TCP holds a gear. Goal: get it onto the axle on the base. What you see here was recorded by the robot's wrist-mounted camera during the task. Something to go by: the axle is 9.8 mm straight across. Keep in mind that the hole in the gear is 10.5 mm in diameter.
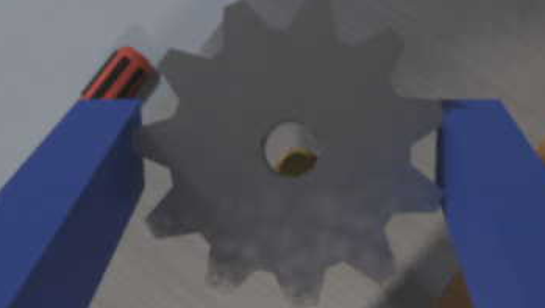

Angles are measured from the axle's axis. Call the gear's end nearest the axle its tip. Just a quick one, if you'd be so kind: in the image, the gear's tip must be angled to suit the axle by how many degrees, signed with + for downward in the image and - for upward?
+9°

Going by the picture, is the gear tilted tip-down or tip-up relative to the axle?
tip-up

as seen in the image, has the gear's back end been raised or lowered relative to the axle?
it's been lowered.

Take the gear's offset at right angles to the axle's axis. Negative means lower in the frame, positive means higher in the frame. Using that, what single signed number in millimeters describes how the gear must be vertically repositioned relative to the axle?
-3.0 mm

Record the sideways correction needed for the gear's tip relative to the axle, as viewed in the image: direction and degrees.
Right, 6°
